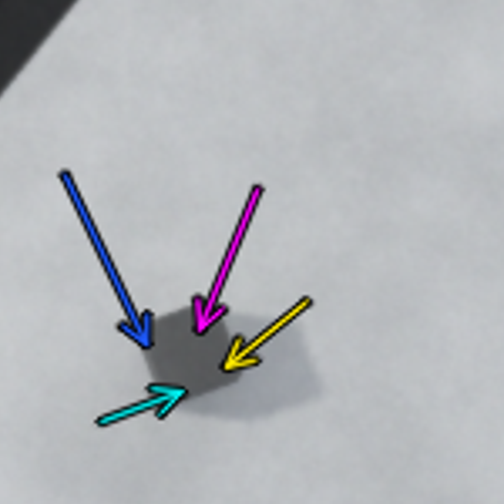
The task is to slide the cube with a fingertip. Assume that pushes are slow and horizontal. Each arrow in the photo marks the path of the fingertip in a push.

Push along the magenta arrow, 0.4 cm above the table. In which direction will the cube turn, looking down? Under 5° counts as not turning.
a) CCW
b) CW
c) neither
c
